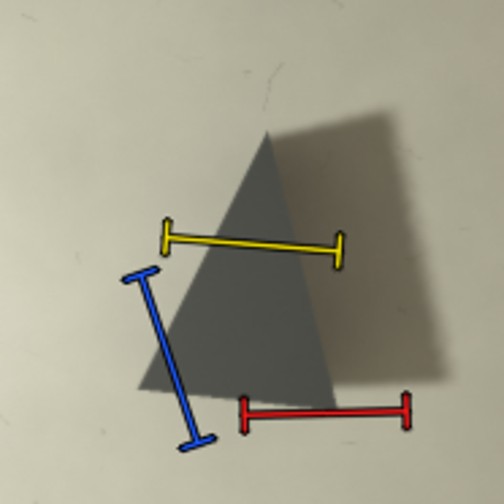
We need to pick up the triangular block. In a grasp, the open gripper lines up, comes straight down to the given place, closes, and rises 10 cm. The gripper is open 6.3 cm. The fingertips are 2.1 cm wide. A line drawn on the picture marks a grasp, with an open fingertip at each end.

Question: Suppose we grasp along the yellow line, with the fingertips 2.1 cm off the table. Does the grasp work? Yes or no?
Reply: Yes
